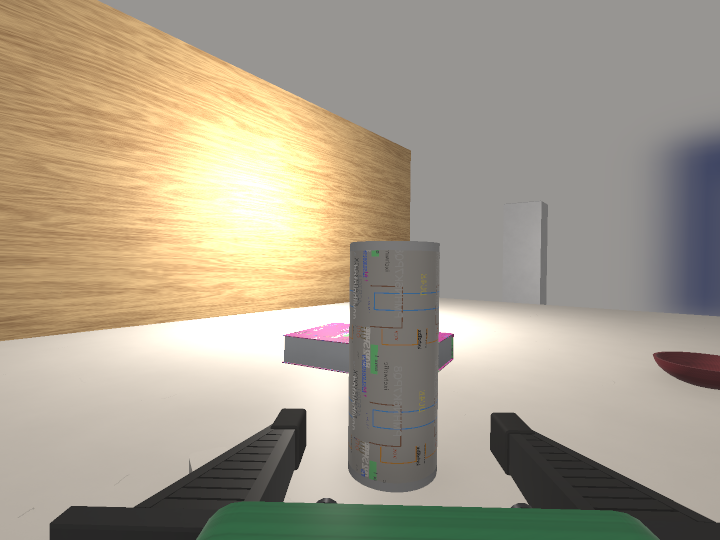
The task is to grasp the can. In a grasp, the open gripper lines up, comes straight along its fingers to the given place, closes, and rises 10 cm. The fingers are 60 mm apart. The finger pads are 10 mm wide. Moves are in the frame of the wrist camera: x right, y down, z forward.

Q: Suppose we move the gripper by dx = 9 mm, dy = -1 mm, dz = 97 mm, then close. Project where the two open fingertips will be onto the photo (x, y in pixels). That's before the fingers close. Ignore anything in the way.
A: (345, 357) and (448, 358)

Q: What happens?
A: It's held firmly, and lifts cleanly.

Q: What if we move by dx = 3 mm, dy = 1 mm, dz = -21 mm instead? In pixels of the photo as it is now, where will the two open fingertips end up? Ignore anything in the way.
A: (306, 463) and (525, 468)

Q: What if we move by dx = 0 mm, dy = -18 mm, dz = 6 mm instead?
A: (309, 369) and (483, 372)

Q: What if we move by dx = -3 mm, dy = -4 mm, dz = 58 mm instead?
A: (316, 369) and (441, 371)

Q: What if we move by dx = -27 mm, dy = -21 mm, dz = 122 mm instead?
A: (291, 317) and (384, 318)
